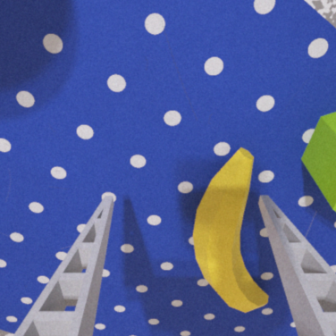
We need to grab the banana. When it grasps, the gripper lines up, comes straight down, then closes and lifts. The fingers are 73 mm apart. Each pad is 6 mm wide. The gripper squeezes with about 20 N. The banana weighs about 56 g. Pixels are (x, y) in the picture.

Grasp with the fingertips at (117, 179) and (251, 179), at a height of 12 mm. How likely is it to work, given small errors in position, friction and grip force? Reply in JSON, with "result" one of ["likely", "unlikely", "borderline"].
{"result": "unlikely"}
